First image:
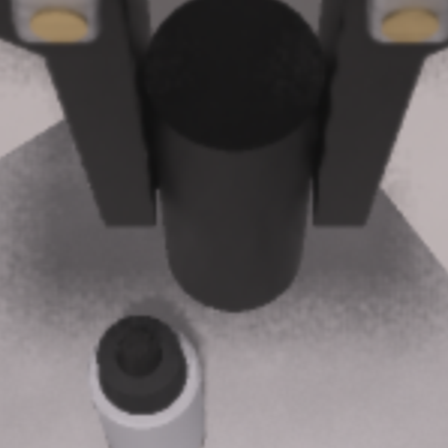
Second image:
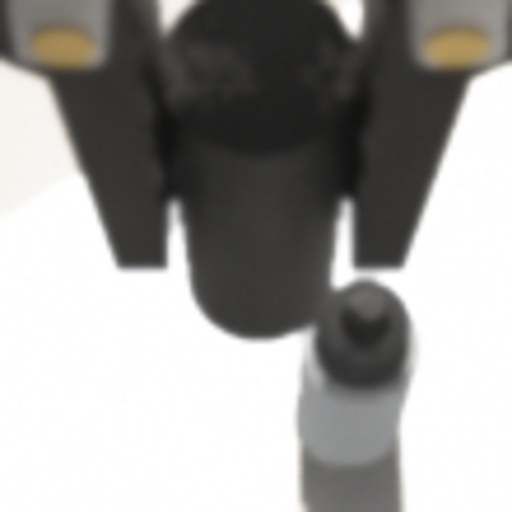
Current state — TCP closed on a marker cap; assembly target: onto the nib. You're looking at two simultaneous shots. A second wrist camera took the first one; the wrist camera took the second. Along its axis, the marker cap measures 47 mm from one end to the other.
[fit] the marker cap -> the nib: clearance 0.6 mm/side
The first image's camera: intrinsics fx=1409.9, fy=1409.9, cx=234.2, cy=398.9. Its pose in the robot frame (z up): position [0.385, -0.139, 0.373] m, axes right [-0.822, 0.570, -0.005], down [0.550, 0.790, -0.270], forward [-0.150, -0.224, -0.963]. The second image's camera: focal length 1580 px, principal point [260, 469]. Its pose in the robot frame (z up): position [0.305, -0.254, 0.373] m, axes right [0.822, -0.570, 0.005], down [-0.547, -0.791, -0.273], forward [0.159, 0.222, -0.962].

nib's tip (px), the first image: [136, 342]
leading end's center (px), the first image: [234, 248]
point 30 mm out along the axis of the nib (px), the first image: [118, 267]
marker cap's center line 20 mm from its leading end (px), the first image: [234, 184]
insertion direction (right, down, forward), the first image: [0.00, 0.27, 0.96]
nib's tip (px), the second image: [368, 303]
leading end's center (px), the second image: [260, 274]
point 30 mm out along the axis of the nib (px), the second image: [387, 203]
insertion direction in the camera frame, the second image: [0.00, 0.27, 0.96]
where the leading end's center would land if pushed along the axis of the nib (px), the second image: [259, 343]
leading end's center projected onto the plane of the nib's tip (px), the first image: [235, 306]

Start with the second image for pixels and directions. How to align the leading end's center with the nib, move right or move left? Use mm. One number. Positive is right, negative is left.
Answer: 14

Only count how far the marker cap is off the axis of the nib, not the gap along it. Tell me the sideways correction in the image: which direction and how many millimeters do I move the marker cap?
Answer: Right, 14 mm

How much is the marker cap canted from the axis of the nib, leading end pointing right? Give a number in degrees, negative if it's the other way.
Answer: 0

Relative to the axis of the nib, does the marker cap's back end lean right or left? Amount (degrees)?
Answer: 0°

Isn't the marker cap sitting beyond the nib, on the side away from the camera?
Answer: No

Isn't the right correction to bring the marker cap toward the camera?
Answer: No
